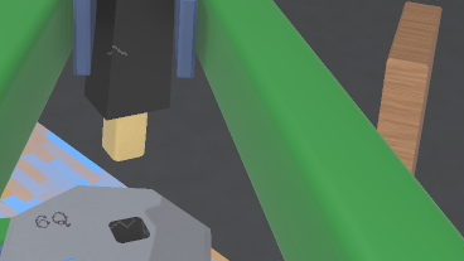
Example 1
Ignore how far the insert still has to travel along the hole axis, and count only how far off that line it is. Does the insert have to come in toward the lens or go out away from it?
in
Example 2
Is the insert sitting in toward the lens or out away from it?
out
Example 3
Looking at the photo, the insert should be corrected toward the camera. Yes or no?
Yes
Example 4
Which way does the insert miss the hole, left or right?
left
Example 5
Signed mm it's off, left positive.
1.4 mm
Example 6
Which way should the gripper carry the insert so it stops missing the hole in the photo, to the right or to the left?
It should carry it to the right.
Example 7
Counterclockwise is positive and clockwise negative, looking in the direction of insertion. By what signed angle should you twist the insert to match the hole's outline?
-7.5°
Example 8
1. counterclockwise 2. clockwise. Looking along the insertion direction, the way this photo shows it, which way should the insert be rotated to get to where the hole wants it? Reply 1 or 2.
2
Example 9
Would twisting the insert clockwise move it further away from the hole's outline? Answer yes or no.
No
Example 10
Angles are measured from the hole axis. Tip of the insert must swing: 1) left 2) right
2
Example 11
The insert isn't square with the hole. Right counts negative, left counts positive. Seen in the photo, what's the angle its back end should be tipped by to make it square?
2.7°
